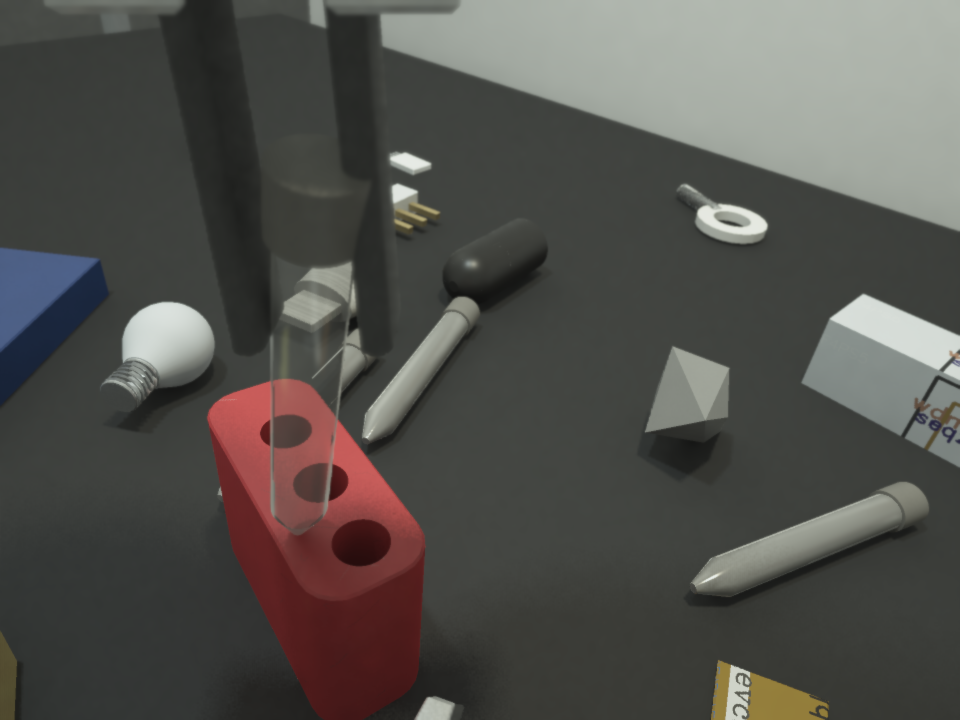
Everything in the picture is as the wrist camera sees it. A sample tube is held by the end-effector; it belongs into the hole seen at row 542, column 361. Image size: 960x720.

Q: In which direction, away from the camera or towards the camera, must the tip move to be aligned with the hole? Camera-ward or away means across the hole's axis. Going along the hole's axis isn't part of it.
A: towards
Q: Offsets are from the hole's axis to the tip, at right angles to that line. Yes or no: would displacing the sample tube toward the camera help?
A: Yes
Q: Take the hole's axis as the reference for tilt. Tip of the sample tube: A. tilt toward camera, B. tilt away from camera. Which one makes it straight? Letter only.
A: A
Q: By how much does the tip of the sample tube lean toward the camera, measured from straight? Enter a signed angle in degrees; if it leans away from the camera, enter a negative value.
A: -11.3°
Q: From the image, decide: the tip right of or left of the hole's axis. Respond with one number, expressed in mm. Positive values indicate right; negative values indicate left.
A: -14
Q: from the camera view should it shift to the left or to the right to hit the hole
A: to the right
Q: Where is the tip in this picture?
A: [297, 529]
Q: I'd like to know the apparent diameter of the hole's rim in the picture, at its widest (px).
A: 60
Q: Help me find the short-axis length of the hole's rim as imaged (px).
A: 47
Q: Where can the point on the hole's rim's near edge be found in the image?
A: [364, 566]
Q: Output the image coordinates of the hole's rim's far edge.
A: [358, 519]
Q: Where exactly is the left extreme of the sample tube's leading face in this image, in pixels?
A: [291, 529]
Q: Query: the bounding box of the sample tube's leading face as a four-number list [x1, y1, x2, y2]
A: [291, 523, 304, 535]
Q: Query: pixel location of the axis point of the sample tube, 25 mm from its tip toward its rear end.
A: [301, 465]
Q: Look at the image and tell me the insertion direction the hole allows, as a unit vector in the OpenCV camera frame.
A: [-0.08, 0.80, 0.59]
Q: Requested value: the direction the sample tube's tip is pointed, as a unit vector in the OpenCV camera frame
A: [-0.21, 0.67, 0.71]
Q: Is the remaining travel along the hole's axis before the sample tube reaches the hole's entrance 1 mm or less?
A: yes
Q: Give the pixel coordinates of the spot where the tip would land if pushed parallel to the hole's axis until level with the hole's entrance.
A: [298, 530]
